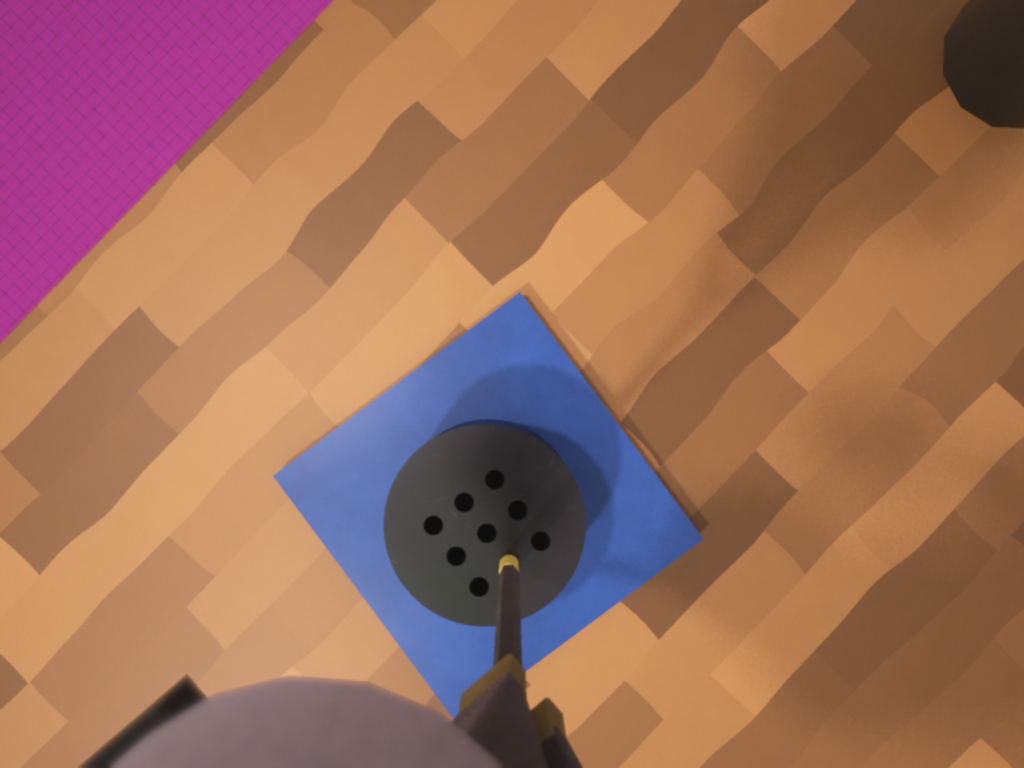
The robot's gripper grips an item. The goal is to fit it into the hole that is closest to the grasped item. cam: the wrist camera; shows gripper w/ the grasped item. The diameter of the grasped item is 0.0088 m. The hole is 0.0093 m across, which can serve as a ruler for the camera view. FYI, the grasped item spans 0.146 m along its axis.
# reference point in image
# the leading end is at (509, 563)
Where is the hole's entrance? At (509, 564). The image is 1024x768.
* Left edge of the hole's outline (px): (499, 563)
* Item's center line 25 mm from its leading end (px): (508, 580)
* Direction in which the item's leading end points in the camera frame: [0.00, 0.00, 1.00]
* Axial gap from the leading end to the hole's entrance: 2.0 mm
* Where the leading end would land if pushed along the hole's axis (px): (509, 562)
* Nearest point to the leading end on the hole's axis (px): (509, 565)
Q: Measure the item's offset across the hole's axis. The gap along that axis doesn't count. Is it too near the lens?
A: Yes
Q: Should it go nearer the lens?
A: No
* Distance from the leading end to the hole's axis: 0.8 mm
